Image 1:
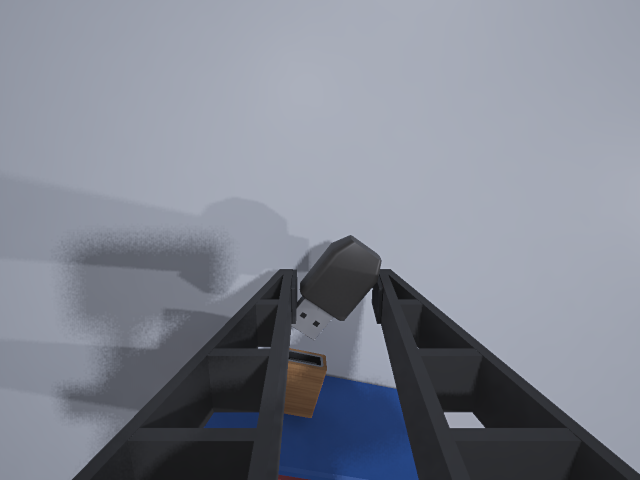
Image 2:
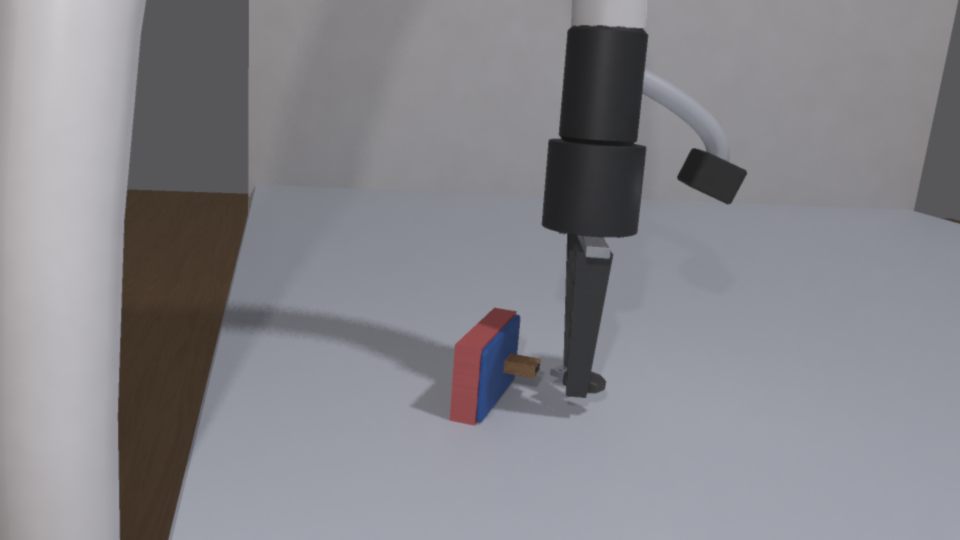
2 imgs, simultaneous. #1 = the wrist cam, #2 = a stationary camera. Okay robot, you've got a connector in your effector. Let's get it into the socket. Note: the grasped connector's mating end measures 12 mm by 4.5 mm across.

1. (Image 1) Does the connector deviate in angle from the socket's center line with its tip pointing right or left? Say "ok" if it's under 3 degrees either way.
left
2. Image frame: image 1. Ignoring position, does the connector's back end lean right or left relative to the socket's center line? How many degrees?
right, 21 degrees
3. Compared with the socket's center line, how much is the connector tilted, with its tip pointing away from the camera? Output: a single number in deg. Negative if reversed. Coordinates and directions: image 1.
-5
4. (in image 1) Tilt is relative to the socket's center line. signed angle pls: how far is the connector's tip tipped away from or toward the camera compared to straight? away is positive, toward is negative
-5°
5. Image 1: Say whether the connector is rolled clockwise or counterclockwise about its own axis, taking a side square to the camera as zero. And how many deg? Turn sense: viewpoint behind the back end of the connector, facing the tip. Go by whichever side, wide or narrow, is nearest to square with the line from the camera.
counterclockwise, 18 degrees
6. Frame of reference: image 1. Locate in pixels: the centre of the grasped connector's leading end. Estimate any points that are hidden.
(299, 328)
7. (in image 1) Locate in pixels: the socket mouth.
(303, 358)
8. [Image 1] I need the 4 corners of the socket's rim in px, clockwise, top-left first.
(286, 350), (320, 357), (321, 365), (286, 359)
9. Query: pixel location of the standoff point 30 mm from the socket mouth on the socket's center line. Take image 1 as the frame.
(326, 282)
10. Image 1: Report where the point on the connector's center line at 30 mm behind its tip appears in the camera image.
(354, 261)
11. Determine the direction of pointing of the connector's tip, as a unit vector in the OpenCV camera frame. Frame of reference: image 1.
[-0.60, 0.77, 0.24]
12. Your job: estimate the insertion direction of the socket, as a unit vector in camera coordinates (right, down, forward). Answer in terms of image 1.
[-0.25, 0.91, 0.33]
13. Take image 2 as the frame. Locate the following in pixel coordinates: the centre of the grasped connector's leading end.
(555, 369)
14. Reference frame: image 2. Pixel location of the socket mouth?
(537, 368)
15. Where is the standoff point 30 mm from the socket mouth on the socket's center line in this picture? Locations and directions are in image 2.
(581, 376)
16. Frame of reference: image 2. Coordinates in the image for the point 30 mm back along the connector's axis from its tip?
(593, 384)
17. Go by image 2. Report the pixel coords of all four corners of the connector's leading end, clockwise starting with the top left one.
(550, 368), (560, 364), (559, 371), (549, 374)
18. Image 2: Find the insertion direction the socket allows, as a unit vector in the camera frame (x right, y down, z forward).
[-0.95, -0.15, 0.27]
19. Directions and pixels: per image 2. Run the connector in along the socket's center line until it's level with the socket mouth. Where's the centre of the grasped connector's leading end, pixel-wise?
(538, 366)
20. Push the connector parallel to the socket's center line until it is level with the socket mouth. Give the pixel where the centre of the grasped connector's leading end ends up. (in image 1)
(292, 355)
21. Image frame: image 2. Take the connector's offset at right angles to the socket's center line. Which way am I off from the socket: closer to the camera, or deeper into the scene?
Deeper into the scene.
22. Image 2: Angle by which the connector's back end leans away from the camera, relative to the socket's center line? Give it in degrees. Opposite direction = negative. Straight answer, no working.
-20
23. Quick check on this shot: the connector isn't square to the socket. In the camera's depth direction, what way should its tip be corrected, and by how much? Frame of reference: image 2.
Toward the camera, 20°
